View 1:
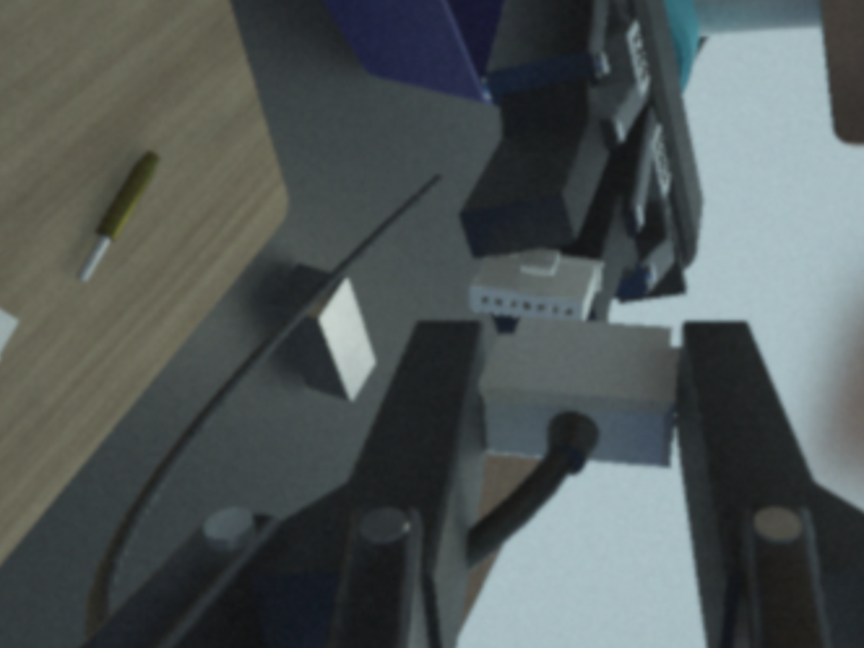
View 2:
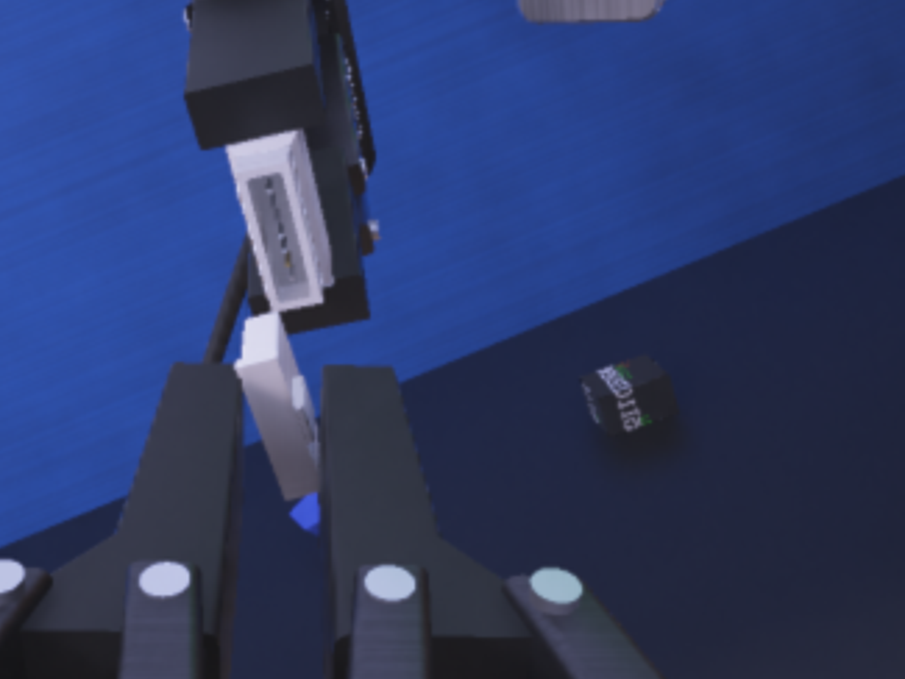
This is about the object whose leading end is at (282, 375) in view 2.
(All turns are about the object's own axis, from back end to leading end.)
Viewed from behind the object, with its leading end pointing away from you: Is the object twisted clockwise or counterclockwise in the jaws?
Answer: counterclockwise
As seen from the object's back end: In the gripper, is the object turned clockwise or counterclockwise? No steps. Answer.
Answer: counterclockwise
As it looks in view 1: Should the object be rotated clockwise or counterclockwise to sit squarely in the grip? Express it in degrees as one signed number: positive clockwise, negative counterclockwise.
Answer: -18
